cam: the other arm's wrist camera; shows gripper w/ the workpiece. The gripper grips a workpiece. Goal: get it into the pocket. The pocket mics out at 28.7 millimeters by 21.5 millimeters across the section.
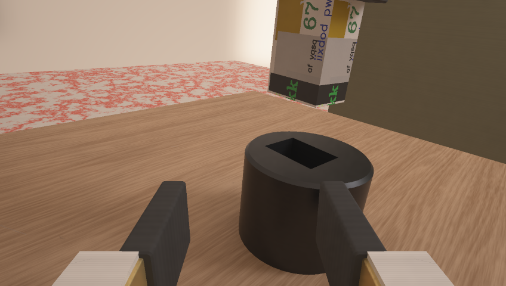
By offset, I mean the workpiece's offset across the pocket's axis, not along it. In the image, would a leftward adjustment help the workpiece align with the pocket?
No
